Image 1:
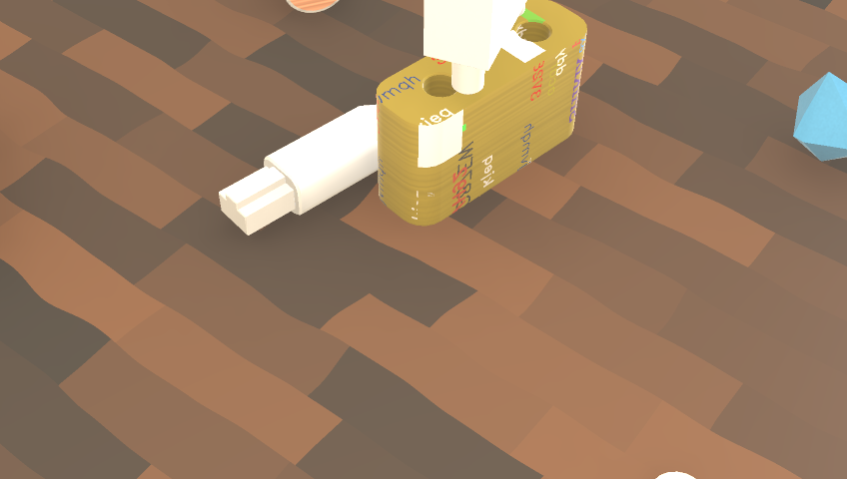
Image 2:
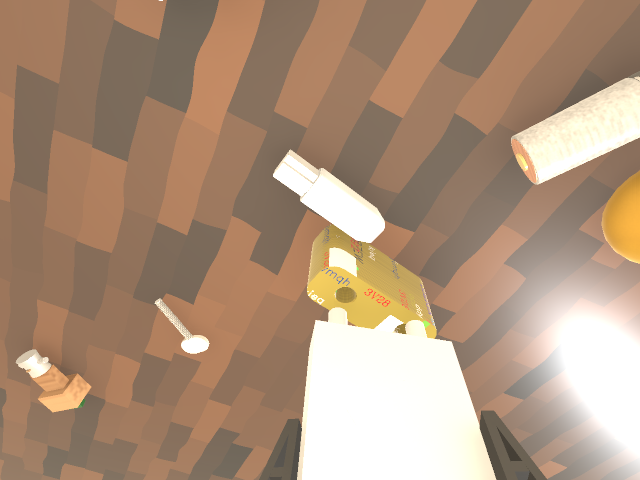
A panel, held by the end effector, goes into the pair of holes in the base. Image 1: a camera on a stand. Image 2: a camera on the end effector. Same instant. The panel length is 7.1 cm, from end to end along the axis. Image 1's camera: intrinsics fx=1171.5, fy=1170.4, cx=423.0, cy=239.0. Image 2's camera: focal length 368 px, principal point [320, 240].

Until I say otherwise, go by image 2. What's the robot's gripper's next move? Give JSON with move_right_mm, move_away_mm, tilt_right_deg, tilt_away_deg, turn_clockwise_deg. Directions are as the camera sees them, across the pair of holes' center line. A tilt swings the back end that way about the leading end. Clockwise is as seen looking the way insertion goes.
{"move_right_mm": 0.0, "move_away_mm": -0.1, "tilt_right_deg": 0, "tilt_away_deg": 0, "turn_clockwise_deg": 27}
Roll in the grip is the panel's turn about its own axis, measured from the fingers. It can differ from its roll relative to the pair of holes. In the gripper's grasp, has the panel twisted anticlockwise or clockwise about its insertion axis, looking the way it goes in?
Clockwise
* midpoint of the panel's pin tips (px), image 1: [489, 46]
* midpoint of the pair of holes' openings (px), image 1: [488, 56]
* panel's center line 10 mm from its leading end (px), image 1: [491, 13]
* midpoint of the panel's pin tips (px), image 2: [376, 319]
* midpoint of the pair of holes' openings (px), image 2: [375, 314]
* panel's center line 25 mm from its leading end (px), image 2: [381, 368]
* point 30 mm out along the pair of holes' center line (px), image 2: [382, 373]
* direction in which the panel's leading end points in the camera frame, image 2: [0.05, -0.52, 0.85]
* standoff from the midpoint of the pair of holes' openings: 3.1 mm
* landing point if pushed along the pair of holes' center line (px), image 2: [375, 314]
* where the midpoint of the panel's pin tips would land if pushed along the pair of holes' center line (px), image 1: [488, 56]
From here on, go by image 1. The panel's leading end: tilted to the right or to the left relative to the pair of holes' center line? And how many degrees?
0°
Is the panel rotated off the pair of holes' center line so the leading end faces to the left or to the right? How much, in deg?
0°
